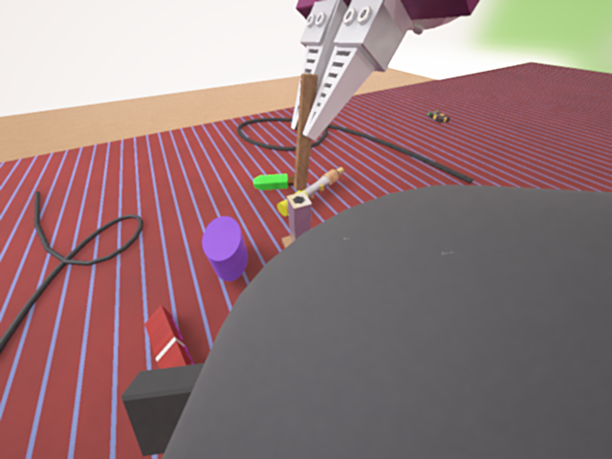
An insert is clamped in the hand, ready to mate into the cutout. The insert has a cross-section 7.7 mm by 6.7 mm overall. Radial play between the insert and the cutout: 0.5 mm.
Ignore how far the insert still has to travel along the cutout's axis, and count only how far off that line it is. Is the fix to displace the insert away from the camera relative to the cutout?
Yes
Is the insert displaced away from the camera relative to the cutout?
No
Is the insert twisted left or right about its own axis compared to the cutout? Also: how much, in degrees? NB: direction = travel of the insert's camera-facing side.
Can't tell exactly from this view: somewhere between 5° left and 26° right. I'd look again from closer, or from another side.
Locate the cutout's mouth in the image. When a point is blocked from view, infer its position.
x=298, y=199
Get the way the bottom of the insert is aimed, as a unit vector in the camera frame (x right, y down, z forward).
[-0.09, 0.79, 0.61]
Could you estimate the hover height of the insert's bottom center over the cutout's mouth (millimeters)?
11.7 mm
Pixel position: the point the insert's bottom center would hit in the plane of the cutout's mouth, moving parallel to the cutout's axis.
x=300, y=204
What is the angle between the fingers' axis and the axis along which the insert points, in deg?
26°
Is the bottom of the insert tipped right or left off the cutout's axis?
Left
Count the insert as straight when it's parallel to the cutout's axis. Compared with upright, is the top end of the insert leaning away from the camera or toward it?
away
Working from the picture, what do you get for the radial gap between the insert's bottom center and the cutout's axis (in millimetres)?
4.3 mm
